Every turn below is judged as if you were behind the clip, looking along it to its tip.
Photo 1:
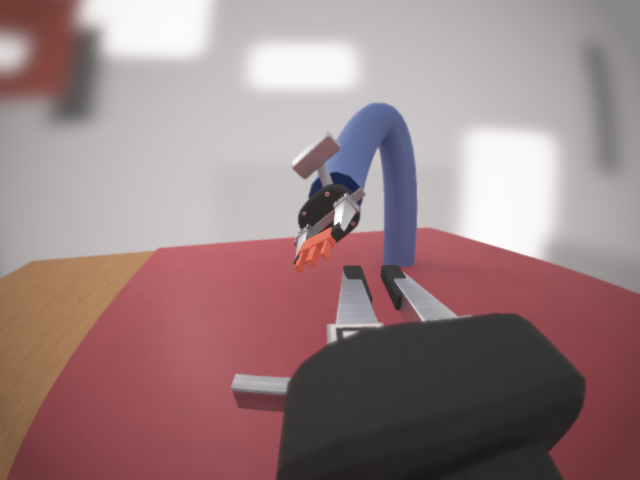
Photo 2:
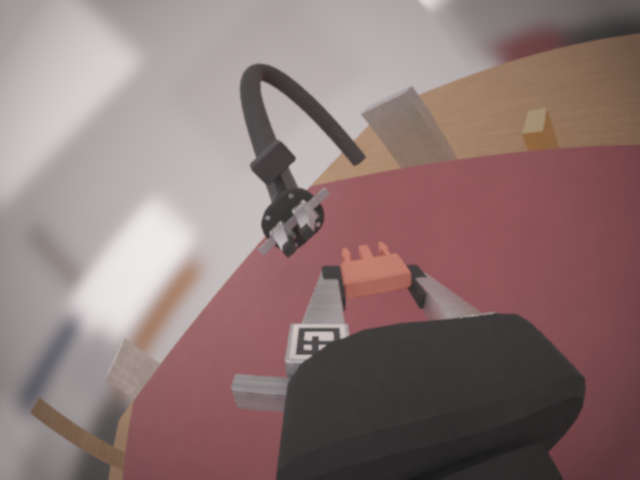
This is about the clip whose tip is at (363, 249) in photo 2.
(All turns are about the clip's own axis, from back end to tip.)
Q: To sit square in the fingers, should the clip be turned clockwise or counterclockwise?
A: Clockwise

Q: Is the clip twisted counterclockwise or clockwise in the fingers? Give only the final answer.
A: Counterclockwise
